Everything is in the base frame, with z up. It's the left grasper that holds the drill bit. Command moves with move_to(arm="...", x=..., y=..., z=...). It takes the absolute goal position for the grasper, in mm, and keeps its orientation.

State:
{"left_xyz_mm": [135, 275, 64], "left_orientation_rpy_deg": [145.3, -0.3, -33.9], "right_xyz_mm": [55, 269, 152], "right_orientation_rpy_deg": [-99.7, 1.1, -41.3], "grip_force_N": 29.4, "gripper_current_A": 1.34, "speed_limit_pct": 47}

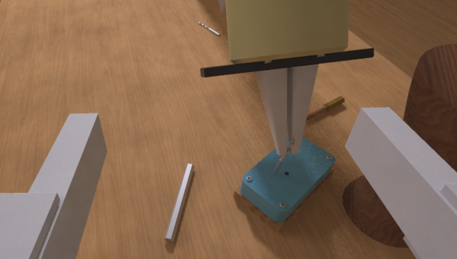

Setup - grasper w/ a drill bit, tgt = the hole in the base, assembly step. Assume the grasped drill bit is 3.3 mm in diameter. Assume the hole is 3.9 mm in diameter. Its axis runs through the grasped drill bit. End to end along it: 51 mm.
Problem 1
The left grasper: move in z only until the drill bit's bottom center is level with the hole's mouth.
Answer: move_to(arm="left", x=135, y=275, z=62)
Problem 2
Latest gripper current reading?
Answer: 1.34 A
